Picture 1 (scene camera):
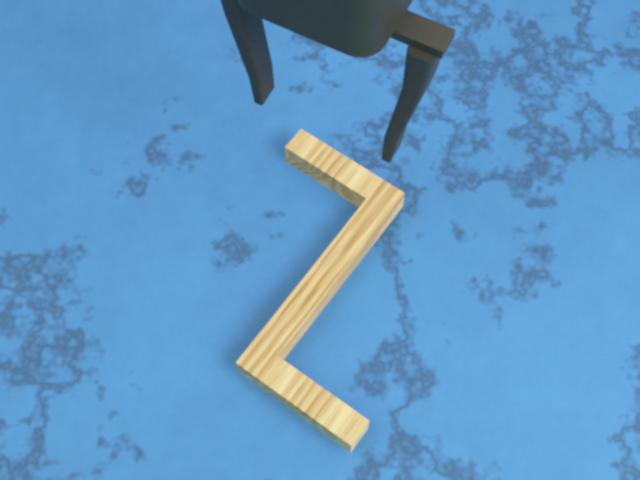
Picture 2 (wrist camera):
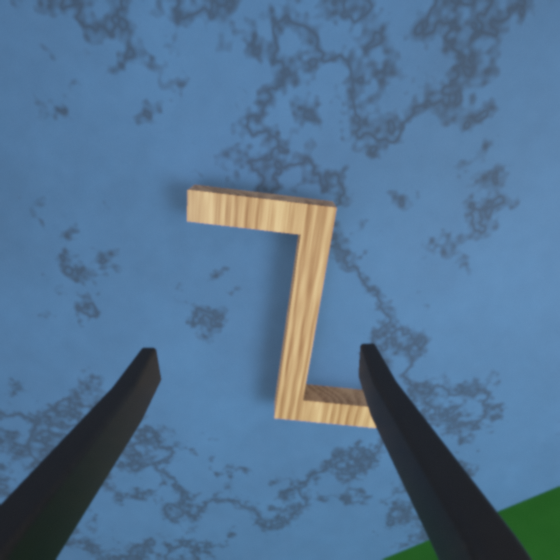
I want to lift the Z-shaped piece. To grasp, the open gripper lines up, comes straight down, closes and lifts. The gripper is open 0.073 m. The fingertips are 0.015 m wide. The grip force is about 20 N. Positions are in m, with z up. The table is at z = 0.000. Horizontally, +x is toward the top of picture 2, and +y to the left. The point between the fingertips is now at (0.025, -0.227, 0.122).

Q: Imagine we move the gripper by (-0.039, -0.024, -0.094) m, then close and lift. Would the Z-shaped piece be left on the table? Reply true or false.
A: true
